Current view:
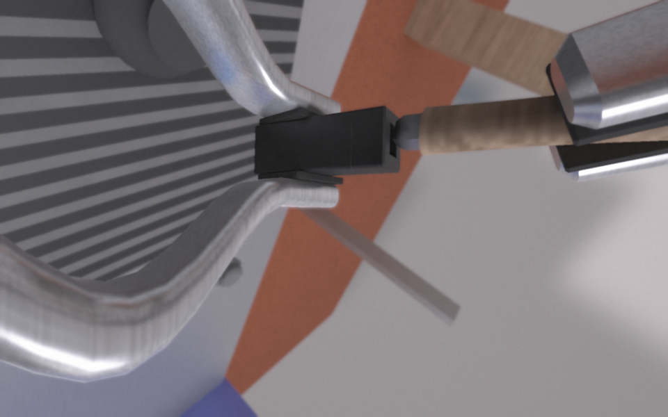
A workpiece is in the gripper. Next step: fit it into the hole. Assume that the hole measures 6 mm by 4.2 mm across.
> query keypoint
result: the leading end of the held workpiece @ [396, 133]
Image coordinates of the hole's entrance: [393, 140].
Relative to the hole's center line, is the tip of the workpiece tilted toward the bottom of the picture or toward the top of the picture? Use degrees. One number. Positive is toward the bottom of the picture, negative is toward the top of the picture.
-1

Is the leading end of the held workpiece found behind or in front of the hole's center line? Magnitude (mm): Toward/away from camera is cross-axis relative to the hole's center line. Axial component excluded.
behind, 0.4 mm

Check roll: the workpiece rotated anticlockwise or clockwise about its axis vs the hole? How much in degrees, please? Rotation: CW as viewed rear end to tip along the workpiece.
clockwise, 20 deg

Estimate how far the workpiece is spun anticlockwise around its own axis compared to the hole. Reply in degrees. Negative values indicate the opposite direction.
-20

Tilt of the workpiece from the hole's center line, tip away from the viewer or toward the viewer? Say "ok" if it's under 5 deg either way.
ok

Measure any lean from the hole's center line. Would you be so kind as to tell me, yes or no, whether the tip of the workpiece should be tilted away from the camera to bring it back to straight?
No

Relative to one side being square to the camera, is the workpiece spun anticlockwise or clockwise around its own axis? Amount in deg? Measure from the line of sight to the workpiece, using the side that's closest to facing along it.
clockwise, 35 deg

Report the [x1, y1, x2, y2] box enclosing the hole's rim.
[389, 122, 397, 157]

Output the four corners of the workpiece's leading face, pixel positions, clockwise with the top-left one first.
[396, 121], [400, 128], [396, 145], [392, 138]

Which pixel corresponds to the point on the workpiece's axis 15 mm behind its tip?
[479, 126]

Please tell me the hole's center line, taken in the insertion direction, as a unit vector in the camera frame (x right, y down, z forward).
[-0.87, -0.01, 0.49]

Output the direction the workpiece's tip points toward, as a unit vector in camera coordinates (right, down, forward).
[-0.84, -0.05, 0.55]

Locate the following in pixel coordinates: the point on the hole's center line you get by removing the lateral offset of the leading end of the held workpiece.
[396, 140]

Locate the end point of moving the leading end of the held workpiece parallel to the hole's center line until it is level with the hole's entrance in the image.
[393, 133]
